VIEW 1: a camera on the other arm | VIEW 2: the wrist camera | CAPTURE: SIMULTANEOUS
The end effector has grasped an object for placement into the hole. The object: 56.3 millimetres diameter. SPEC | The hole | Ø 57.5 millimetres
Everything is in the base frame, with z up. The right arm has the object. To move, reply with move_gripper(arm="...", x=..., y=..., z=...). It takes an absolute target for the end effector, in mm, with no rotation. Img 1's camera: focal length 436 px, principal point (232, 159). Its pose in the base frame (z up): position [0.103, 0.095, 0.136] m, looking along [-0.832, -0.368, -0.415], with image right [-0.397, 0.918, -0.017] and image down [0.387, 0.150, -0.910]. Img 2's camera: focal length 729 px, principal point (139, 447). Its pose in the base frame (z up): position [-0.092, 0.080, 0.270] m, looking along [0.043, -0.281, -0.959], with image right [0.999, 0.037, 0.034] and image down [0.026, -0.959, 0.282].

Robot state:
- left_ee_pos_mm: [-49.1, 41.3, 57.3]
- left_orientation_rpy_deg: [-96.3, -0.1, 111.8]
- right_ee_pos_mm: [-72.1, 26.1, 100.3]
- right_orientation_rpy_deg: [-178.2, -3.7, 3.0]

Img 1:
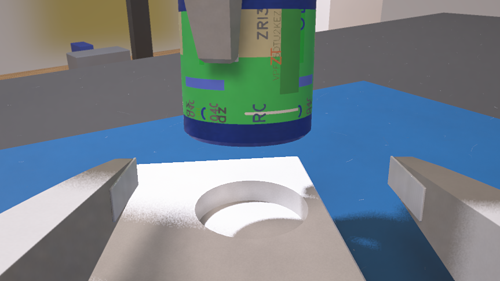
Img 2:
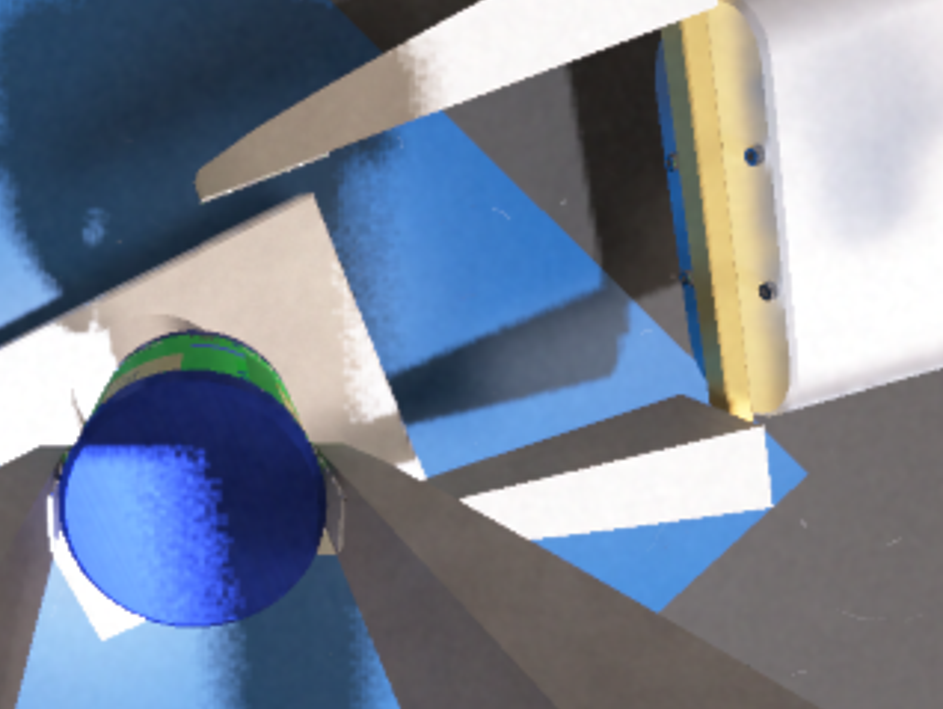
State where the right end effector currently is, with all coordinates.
[-72.1, 26.1, 100.3]

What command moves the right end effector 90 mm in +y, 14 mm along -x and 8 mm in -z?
move_gripper(arm="right", x=-86.1, y=116.1, z=92.3)
